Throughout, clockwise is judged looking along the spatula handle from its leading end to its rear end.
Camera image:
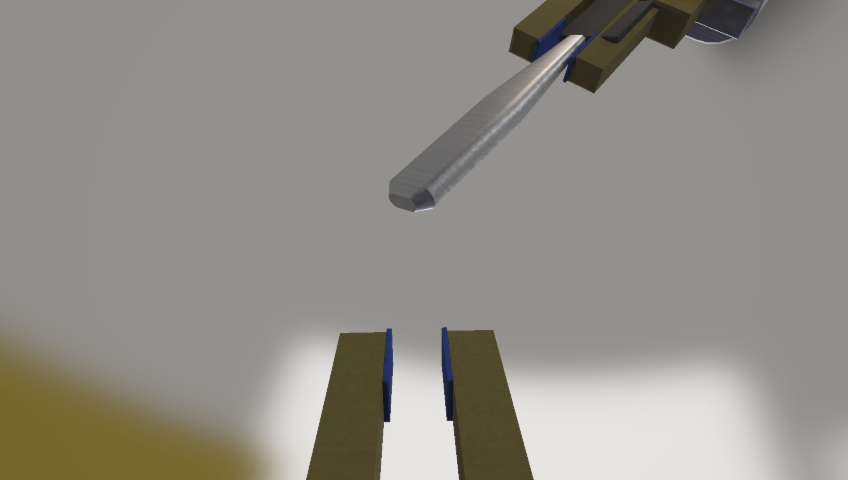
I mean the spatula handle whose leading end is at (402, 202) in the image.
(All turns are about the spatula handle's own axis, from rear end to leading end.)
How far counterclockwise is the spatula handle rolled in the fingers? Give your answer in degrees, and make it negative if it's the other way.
+23.5
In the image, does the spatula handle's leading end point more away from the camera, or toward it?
Toward
